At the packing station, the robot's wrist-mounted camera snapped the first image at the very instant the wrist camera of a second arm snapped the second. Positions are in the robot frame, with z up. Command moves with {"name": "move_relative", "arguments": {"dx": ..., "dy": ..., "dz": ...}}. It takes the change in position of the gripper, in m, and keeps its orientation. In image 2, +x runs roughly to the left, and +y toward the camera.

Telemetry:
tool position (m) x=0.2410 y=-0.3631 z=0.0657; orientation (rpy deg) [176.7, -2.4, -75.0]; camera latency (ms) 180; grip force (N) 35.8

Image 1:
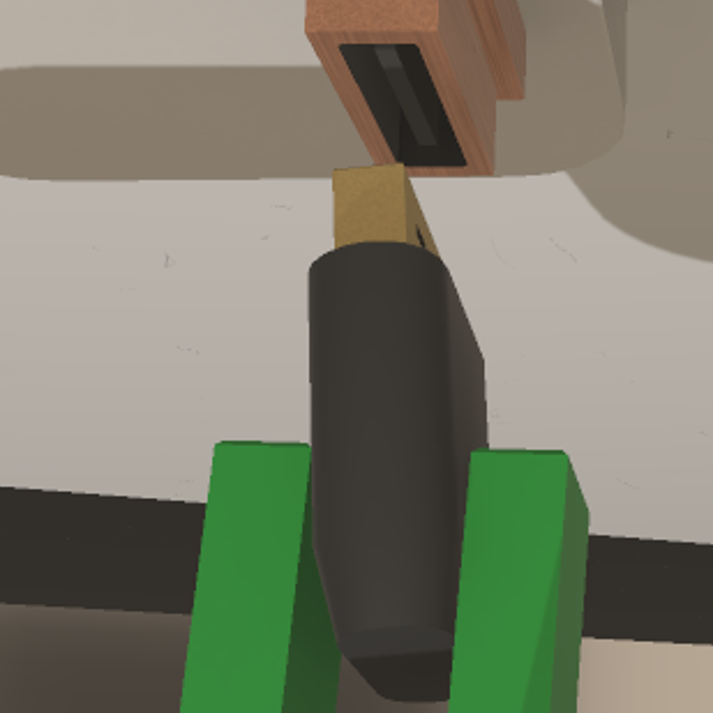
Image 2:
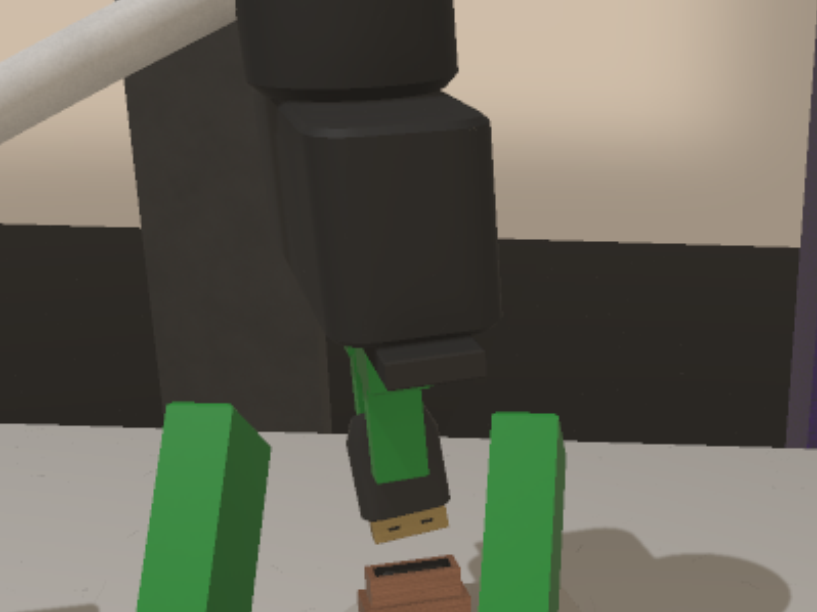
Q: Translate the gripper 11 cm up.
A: {"name": "move_relative", "arguments": {"dx": 0.0000, "dy": 0.0000, "dz": 0.1100}}

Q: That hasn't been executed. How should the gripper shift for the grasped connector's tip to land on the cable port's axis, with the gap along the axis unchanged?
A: {"name": "move_relative", "arguments": {"dx": 0.0001, "dy": -0.0003, "dz": 0.0000}}
